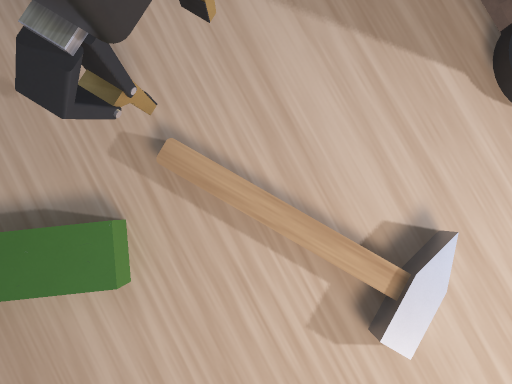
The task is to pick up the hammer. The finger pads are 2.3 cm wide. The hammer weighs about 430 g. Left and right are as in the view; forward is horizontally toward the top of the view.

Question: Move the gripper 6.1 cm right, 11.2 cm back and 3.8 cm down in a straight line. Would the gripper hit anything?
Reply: No
